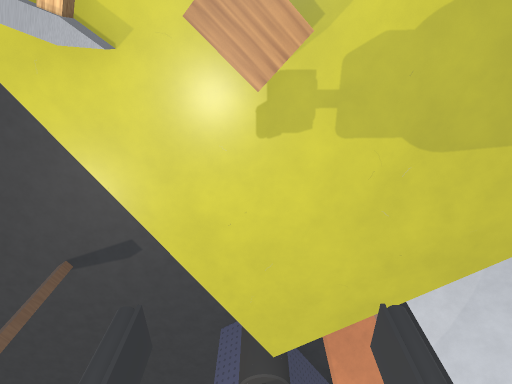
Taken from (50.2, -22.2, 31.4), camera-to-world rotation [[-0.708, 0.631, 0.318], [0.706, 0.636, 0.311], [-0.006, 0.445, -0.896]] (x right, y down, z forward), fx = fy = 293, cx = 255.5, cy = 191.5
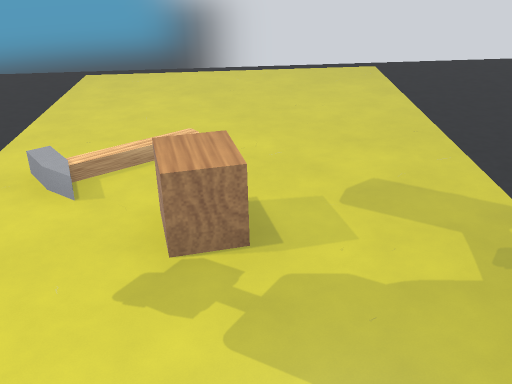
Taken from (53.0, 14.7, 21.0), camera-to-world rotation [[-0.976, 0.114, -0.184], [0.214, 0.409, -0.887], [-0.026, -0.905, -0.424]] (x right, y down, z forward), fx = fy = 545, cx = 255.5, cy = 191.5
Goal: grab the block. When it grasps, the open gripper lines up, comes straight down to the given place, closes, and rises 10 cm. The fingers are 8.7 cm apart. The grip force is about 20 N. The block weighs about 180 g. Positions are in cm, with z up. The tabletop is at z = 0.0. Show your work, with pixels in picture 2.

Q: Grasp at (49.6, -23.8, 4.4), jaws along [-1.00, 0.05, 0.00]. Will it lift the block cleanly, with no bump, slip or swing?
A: Open fingertips: (139, 183) and (253, 172)
Their height above the table: 4.4 cm
Way in: clear.
The fingers overlap it by 2.3 cm from their tips.
Width at the pads: 6.1 cm
Once gripped, the pads press on it head-on.
Weight: about 180 g
Center of mass: (199, 190), 0.1 cm horizontally from the middle of where it's gripped
The pads can hold that.
Answer: Yes
